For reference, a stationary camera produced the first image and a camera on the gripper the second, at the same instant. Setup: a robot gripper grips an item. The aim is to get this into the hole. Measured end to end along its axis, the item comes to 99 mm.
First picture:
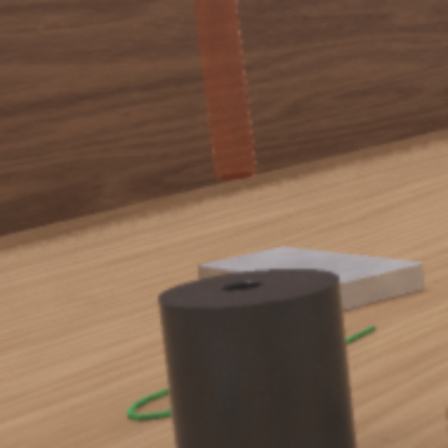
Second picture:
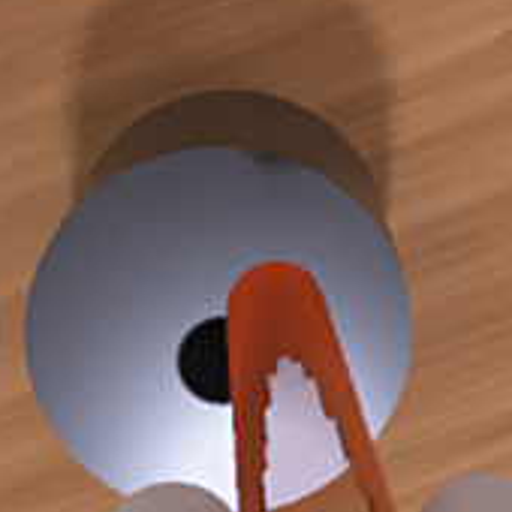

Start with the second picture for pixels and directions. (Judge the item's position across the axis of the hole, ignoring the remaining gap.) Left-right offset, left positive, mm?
-6.3 mm

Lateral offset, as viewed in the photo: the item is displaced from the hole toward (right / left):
Right

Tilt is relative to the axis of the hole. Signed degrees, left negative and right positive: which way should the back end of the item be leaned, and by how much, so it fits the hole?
-2°

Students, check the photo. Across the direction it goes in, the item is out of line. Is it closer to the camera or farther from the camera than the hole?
Closer

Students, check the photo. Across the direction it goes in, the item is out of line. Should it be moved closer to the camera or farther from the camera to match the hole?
Farther

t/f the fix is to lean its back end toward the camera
false

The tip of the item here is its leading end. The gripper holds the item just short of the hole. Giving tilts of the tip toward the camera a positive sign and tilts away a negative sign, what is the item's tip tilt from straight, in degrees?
-3°
